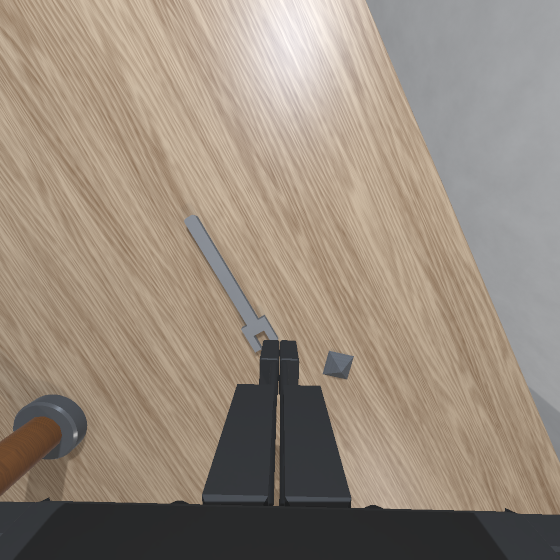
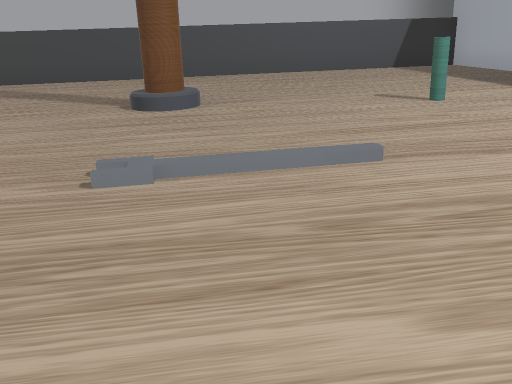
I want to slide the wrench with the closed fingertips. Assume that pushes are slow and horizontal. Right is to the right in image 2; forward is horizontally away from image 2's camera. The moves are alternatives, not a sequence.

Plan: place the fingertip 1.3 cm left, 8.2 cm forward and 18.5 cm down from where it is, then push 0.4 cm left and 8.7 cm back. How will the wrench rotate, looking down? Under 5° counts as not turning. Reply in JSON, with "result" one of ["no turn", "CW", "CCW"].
{"result": "CCW"}

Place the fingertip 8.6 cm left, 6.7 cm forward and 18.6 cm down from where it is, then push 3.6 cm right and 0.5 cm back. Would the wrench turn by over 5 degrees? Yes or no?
No

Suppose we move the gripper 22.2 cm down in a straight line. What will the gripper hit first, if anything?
The table
